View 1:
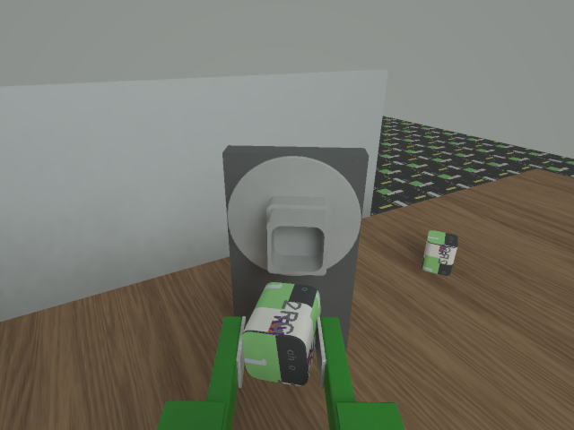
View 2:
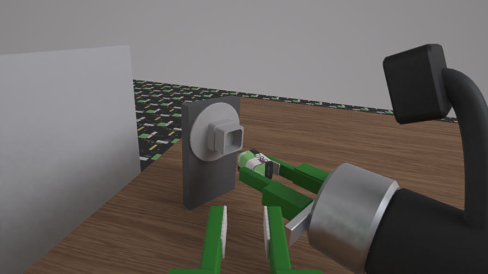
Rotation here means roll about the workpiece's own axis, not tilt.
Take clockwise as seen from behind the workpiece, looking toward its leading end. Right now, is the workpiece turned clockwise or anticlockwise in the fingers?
Anticlockwise
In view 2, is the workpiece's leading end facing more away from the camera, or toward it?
Away
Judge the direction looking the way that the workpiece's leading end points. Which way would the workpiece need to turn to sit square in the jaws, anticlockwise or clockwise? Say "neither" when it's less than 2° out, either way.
Clockwise
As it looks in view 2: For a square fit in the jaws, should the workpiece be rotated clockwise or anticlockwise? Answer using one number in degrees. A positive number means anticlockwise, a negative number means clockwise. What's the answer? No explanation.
-6
